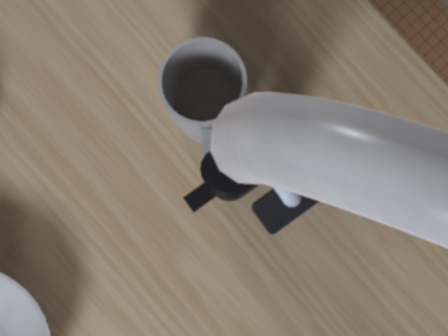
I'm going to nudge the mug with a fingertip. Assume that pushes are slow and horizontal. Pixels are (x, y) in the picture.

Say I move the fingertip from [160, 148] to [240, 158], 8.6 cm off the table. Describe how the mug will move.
It slides, and turns counterclockwise by about 35° (seen from above).
